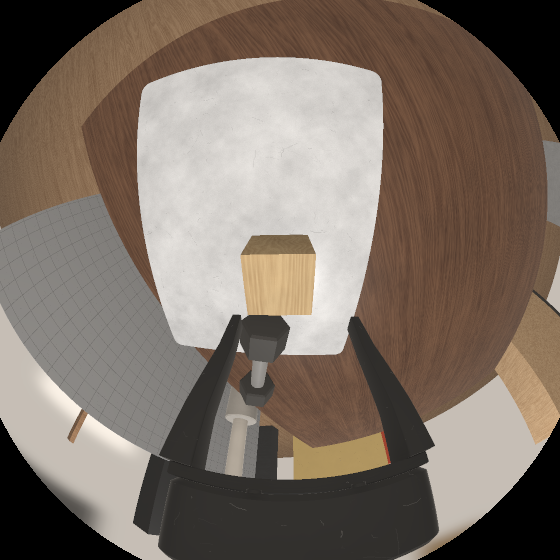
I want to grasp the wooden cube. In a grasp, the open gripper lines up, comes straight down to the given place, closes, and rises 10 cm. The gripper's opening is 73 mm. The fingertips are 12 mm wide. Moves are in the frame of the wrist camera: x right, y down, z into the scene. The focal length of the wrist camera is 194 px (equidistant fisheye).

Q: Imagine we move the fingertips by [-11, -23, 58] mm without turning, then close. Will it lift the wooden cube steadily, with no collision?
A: Yes
